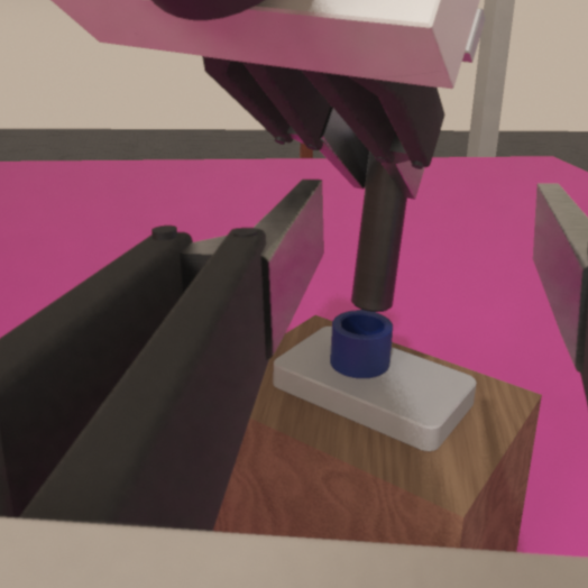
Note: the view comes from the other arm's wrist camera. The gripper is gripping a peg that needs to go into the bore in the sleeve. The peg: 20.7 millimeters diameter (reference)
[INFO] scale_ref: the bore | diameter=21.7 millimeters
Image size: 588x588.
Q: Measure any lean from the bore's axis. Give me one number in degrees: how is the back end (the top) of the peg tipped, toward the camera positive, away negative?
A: -7°

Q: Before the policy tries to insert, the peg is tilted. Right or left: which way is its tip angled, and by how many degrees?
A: Left, 3 degrees

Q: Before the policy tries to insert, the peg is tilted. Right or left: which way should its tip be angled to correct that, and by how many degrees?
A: Right, 3 degrees

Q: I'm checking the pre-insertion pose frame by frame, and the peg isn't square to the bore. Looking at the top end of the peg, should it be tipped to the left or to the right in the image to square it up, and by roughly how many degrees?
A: To the left, about 3°

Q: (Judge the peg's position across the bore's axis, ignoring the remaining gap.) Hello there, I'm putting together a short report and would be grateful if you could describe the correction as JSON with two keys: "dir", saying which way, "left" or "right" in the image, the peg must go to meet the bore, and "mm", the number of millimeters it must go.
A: {"dir": "left", "mm": 3.6}
